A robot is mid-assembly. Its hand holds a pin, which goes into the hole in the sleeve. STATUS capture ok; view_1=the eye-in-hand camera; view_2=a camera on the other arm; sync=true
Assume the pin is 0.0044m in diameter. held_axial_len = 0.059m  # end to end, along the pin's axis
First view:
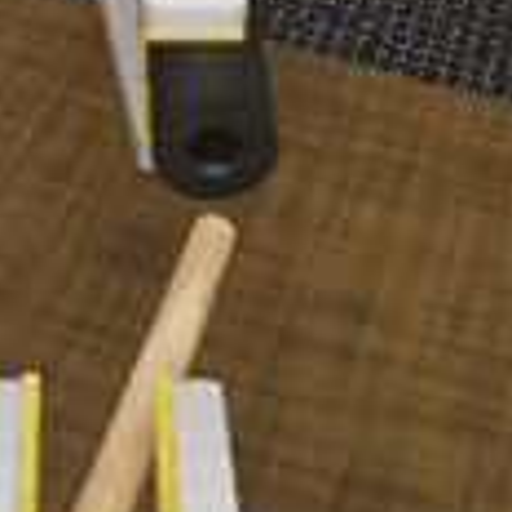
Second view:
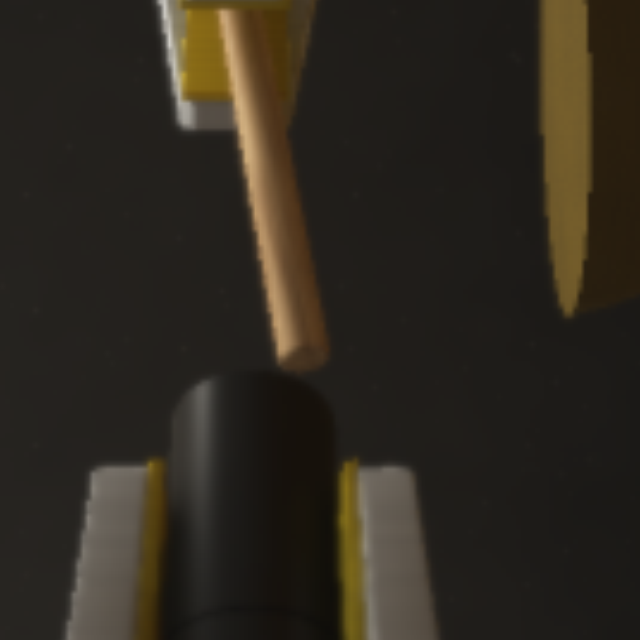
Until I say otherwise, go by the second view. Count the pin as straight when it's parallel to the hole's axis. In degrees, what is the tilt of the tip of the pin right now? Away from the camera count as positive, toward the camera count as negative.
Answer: +15.9°
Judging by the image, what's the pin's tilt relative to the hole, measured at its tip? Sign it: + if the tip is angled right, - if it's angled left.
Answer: 8.0°
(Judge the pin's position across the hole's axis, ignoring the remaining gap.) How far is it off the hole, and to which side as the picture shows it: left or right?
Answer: 4.4 mm to the right
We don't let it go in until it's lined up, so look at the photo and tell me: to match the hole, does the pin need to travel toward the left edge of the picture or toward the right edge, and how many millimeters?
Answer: Toward the left edge, 4.4 mm
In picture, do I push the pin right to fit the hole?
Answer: No
